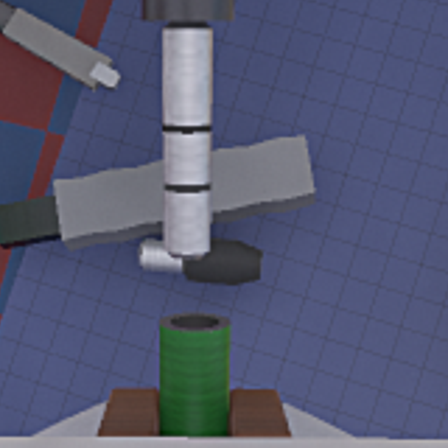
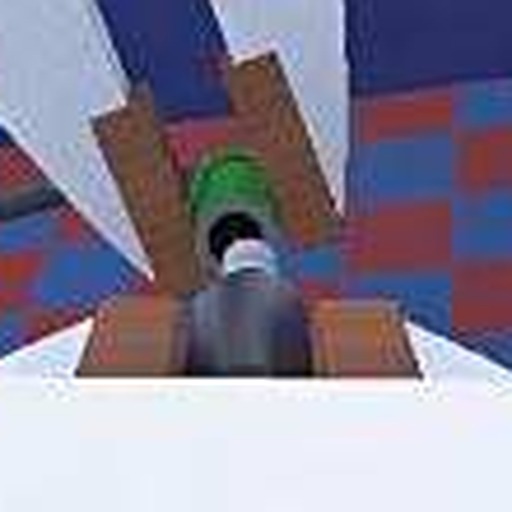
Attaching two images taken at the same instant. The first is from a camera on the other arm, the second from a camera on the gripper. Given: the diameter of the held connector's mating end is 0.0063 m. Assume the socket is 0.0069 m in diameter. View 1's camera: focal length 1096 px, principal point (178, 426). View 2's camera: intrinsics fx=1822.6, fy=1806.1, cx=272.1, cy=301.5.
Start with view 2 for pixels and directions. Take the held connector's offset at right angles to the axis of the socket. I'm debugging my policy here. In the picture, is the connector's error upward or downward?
Downward
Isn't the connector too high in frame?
No
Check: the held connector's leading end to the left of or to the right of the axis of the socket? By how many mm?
Right, 1.7 mm
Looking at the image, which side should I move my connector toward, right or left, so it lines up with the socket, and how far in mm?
Left, 1.7 mm
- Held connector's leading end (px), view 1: (186, 256)
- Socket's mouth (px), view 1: (195, 322)
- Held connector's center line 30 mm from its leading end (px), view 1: (187, 20)
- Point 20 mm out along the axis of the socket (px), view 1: (196, 174)
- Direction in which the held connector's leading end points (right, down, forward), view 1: [0.00, 0.93, 0.36]
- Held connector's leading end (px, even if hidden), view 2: (250, 264)
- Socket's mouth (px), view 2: (235, 239)
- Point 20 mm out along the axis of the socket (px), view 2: (233, 274)
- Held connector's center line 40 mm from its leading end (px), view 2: (249, 351)
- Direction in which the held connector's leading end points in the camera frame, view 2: [-0.01, -0.23, 0.97]
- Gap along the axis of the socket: 8.8 mm
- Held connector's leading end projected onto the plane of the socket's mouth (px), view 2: (250, 249)
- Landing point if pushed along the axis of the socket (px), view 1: (186, 318)
